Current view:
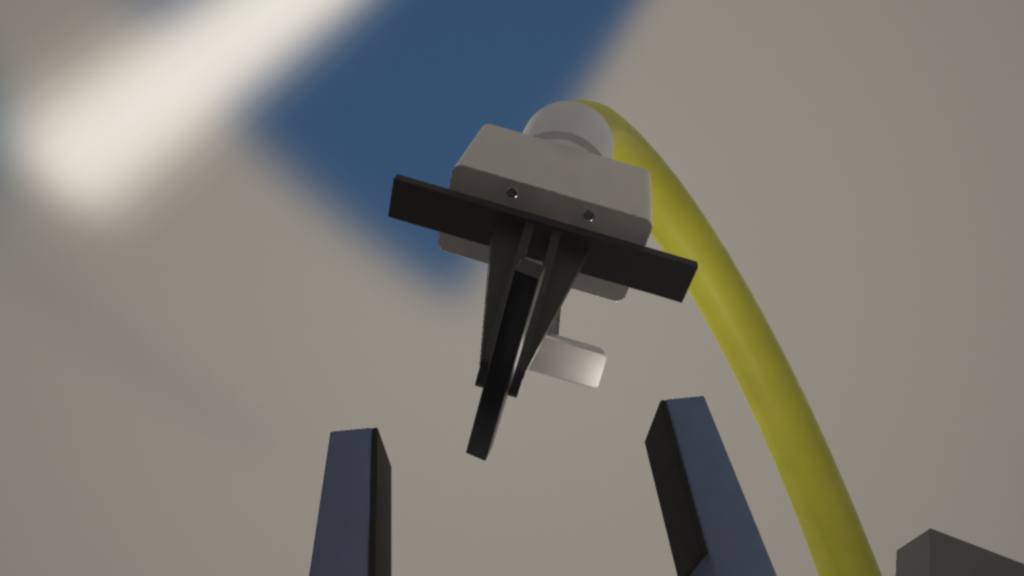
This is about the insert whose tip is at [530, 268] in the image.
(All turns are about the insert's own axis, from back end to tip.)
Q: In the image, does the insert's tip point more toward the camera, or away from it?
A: Toward
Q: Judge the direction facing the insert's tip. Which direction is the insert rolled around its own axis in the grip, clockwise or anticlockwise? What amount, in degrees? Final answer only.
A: Clockwise, 9 degrees
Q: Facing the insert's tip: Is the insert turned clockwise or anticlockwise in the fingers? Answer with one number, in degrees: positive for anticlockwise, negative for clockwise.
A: -9
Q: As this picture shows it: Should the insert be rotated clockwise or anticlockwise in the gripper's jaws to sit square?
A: Anticlockwise
